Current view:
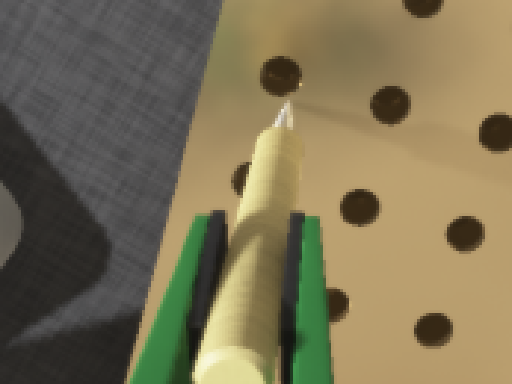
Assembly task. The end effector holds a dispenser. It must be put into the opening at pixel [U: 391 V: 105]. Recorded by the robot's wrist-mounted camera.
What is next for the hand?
Tilt the dispenser's rear end 2° right, pivoting on its leading end. Shift the dispenser 24.7 mm right and 3.1 mm away from the camera. Then guide it straight in.
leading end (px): (288, 104)
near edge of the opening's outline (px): (389, 85)
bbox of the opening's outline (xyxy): [370, 85, 411, 124]
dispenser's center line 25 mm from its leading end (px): (280, 143)
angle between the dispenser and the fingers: 14°
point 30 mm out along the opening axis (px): (404, 149)
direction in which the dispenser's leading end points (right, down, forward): [0.00, -0.23, 0.97]
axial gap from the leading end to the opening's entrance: 1.2 mm
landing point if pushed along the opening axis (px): (288, 103)
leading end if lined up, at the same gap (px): (391, 106)
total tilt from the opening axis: 2°
